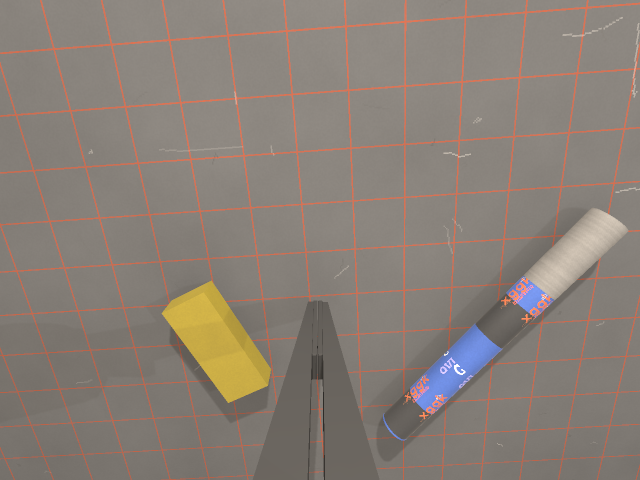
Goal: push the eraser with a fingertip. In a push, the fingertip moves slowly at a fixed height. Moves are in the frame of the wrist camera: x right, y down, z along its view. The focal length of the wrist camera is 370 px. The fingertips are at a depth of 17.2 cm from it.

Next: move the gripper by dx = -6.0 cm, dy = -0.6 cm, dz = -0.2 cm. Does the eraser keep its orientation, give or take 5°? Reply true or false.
false
